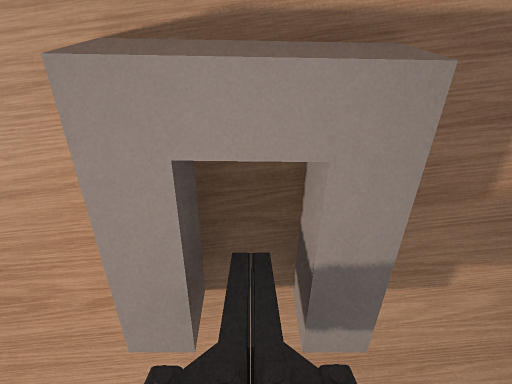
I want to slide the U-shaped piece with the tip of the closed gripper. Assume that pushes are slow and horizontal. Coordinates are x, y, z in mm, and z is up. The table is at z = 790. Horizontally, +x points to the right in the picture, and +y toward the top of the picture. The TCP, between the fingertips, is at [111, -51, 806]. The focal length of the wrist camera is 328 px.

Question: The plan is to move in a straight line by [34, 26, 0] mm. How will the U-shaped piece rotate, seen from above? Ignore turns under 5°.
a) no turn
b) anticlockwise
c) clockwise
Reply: b

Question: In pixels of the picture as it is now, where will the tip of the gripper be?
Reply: [348, 219]

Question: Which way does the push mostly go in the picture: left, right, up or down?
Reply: right

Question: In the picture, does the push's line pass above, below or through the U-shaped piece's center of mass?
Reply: Below it

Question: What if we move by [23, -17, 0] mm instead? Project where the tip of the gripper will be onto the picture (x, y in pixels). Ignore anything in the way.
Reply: [306, 305]
